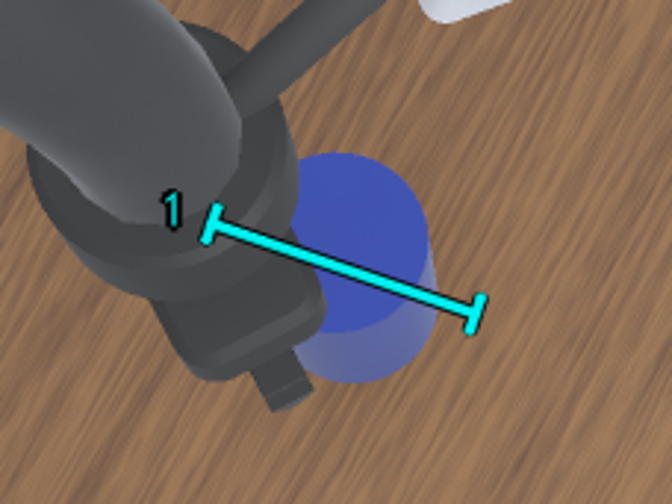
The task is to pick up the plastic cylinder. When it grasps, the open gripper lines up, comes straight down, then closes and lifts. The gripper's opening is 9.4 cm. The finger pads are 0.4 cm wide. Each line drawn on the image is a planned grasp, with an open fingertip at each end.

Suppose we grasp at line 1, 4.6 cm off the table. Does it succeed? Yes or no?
Yes
